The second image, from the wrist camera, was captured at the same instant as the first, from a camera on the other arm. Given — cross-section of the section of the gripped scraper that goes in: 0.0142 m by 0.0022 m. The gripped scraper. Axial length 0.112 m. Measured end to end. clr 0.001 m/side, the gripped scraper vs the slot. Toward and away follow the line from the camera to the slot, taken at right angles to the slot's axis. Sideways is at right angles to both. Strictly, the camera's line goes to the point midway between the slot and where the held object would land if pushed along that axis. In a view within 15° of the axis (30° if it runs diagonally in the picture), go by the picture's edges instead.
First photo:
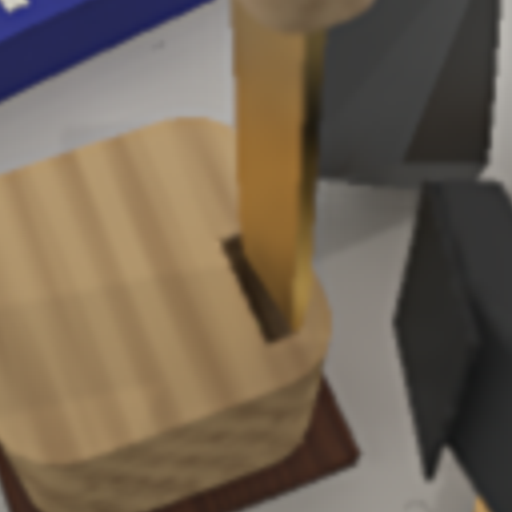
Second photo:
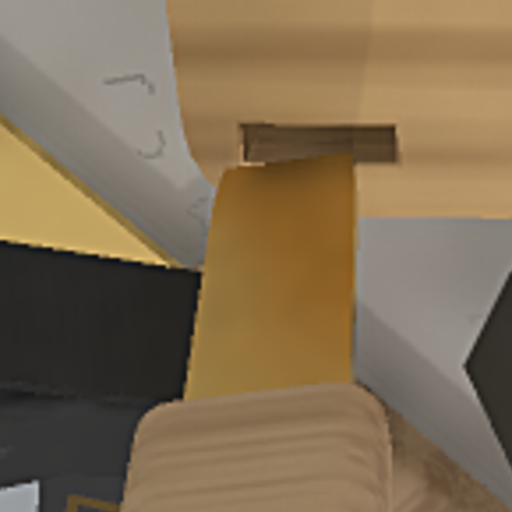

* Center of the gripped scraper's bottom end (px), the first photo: (272, 290)
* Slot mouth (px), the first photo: (257, 285)
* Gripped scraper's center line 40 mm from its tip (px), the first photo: (274, 63)
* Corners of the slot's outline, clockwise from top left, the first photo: (219, 240), (248, 230), (297, 332), (267, 344)
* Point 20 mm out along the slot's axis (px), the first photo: (265, 204)
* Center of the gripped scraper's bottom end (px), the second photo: (289, 165)
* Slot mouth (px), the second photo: (318, 145)
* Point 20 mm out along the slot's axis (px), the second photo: (288, 236)
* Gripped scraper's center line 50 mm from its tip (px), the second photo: (266, 428)
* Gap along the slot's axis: 3 mm
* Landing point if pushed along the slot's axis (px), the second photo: (293, 153)
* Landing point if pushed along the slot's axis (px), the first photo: (271, 300)

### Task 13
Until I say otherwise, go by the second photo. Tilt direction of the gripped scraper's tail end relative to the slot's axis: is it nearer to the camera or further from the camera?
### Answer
Nearer

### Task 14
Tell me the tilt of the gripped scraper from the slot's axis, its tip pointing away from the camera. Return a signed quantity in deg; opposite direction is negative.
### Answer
+3

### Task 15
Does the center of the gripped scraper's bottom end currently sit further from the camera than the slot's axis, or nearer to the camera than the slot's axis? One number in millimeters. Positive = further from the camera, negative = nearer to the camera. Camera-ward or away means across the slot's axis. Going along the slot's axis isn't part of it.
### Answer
+2

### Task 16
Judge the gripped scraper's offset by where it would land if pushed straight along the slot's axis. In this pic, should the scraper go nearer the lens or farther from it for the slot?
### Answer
Nearer

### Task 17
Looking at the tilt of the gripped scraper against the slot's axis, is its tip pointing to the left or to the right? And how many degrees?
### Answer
Left, 6 deg

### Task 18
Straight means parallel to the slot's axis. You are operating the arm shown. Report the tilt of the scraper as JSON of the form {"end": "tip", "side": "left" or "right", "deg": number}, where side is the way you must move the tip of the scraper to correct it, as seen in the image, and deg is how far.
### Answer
{"end": "tip", "side": "right", "deg": 6}

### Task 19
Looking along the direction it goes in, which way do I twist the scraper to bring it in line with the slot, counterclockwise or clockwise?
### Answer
Twist it 5° clockwise.

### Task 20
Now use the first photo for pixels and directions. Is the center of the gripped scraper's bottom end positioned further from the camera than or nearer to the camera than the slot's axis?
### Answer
Nearer

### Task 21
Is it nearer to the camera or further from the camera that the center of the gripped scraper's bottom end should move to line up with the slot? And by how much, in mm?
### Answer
Further, 2 mm
